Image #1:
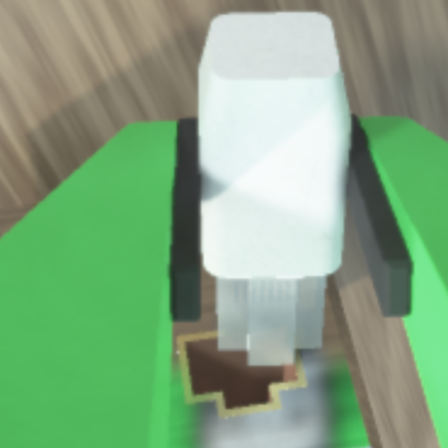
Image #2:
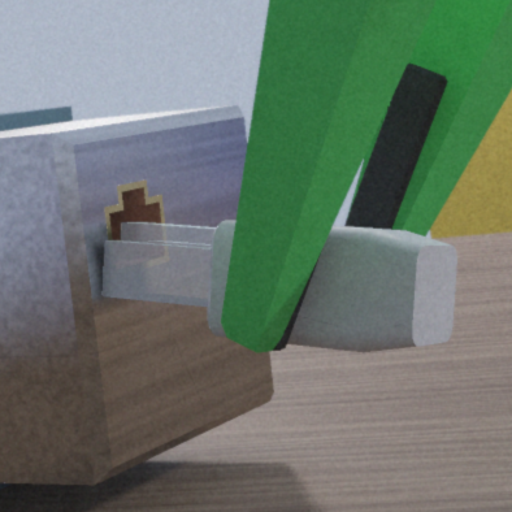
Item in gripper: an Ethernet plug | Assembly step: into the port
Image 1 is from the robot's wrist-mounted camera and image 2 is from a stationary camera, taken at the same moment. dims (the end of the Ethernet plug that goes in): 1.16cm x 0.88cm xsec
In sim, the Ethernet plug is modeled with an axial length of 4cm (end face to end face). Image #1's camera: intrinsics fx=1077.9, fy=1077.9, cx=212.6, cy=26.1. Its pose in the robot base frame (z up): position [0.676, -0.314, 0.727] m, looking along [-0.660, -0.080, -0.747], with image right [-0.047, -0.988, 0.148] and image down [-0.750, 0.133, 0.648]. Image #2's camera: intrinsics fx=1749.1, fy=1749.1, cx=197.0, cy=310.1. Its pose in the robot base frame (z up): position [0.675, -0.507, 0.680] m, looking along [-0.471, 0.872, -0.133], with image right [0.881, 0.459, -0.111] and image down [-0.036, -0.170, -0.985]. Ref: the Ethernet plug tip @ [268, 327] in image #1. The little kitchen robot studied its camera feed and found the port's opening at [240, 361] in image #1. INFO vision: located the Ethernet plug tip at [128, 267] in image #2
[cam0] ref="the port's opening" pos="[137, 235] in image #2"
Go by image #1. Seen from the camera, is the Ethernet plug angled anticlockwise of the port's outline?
No
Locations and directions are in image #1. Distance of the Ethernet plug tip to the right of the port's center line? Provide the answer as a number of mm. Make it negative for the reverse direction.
3.1
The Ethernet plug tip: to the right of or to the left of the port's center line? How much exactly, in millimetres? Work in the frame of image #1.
right, 3.1 mm
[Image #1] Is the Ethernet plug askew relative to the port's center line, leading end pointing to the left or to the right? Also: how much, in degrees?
right, 0.4°
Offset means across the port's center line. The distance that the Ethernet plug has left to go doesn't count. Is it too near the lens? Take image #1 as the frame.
No
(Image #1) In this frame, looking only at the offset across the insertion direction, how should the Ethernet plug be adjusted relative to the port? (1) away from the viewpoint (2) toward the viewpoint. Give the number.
2
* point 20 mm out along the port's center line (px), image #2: [282, 226]
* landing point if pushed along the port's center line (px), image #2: [124, 267]
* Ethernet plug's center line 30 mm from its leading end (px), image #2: [354, 287]
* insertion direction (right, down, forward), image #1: [0.02, 0.75, 0.66]
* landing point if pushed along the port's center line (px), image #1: [268, 329]
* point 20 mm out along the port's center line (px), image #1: [240, 251]
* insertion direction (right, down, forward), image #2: [-0.87, 0.03, 0.50]
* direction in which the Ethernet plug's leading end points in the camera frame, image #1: [0.02, 0.83, 0.56]
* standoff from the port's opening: 0.5 mm
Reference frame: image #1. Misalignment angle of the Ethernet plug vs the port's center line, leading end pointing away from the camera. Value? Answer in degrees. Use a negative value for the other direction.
-6.8
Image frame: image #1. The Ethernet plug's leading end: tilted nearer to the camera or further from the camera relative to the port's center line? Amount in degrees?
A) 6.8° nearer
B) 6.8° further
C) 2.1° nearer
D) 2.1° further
A
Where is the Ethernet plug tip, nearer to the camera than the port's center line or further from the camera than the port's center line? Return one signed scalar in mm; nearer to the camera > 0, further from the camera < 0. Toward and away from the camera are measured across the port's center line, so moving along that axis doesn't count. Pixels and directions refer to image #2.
3.4
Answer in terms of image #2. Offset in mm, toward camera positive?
3.4 mm
